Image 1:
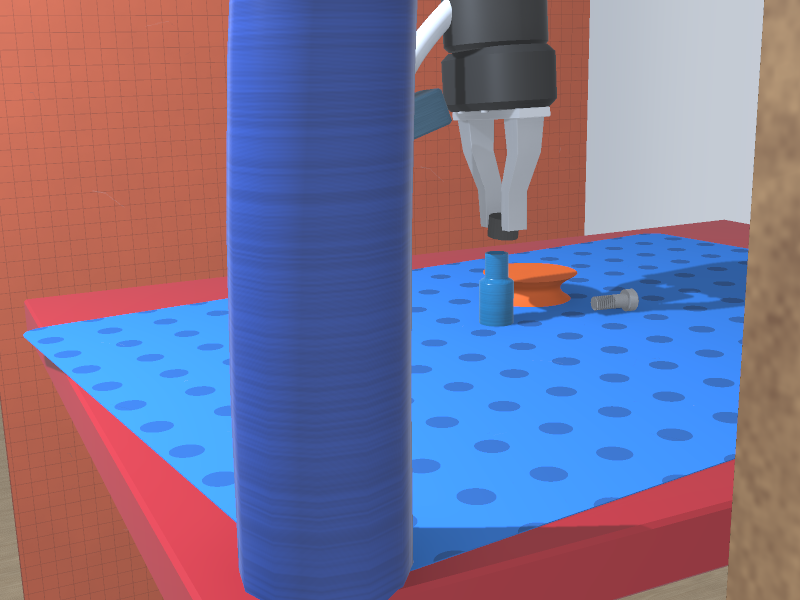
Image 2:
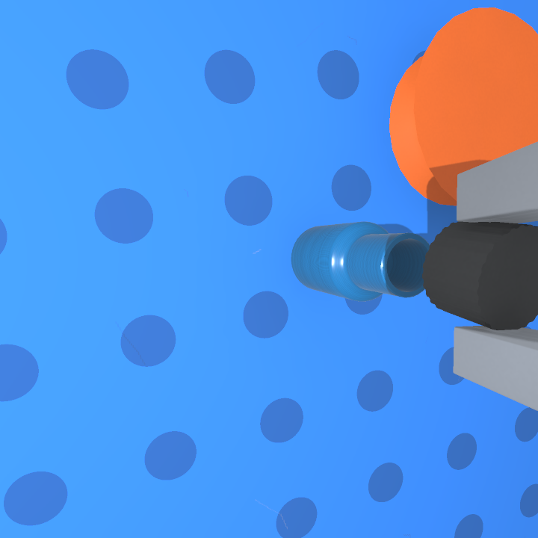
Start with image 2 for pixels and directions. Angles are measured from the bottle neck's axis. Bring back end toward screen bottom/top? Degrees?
Toward screen top, 7°

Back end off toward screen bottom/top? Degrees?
Toward screen bottom, 7°

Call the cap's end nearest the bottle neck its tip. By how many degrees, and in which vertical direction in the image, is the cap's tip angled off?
7° up

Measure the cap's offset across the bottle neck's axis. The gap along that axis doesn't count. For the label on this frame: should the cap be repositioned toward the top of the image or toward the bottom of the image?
Bottom

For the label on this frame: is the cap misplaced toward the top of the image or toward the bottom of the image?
Top

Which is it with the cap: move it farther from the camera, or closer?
Move it closer to the camera, 4.7 mm.

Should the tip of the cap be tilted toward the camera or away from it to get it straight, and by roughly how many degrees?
Away from the camera, 3°

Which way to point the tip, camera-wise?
Away from the camera.
